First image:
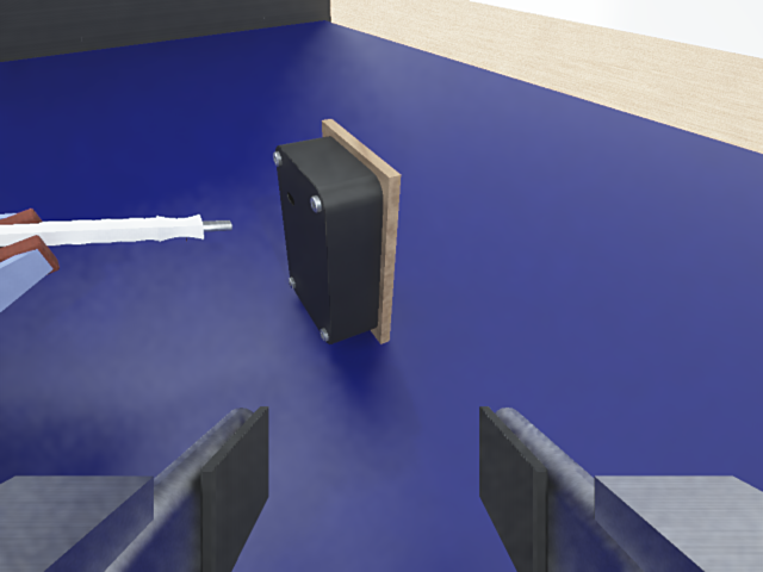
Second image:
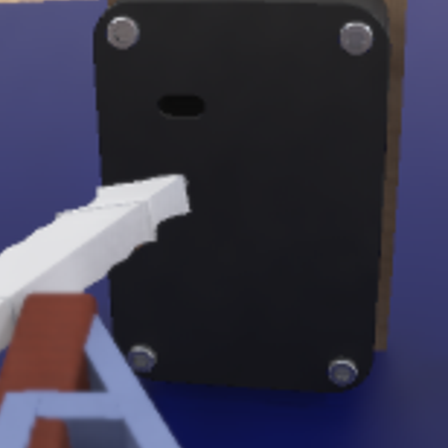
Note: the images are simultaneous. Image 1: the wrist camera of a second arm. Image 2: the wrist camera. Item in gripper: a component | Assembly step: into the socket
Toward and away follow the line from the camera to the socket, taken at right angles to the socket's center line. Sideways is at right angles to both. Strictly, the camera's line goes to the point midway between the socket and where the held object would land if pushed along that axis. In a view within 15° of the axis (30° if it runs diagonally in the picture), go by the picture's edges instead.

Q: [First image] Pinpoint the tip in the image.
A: (230, 225)

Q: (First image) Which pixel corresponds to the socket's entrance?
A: (290, 198)

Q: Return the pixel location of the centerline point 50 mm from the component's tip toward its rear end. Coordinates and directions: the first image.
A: (69, 232)

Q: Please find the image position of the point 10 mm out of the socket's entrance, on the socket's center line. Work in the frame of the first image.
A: (265, 204)

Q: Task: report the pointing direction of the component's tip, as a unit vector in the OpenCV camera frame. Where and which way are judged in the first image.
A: [0.91, -0.10, 0.40]

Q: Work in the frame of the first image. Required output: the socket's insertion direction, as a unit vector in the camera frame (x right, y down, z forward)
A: [0.88, -0.29, 0.38]

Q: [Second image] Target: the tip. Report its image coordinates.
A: (166, 184)

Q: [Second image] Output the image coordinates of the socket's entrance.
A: (181, 106)

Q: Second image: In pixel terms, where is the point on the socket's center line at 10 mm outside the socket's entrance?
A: (169, 125)

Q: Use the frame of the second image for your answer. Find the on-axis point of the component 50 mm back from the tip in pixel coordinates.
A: (9, 294)

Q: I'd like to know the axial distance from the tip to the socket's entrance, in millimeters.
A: 24.4 mm

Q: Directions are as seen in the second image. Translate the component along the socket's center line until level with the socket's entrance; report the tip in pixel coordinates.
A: (195, 128)

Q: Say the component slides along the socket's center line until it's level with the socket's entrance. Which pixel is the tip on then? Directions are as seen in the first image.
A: (293, 210)

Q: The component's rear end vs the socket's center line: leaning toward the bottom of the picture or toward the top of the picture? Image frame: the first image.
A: up

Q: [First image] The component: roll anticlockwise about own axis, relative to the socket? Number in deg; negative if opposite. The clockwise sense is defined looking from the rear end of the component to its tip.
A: +12

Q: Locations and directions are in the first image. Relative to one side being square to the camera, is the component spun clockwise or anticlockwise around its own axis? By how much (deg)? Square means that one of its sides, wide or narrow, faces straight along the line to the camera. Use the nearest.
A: Can't tell exactly from this view: somewhere between 45° clockwise and 14° clockwise. A closer look or another angle would help.

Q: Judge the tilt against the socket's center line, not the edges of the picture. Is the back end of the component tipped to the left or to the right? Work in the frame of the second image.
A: left
